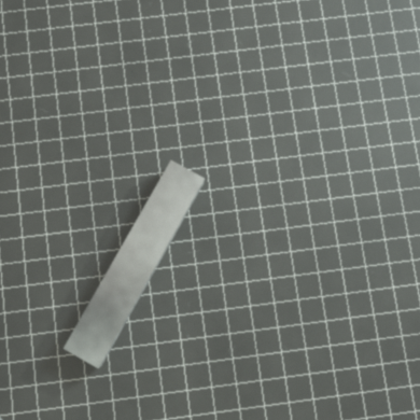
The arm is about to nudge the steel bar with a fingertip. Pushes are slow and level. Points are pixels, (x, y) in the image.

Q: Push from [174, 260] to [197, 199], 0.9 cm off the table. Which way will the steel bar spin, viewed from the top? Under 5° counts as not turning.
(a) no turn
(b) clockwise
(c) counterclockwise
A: a
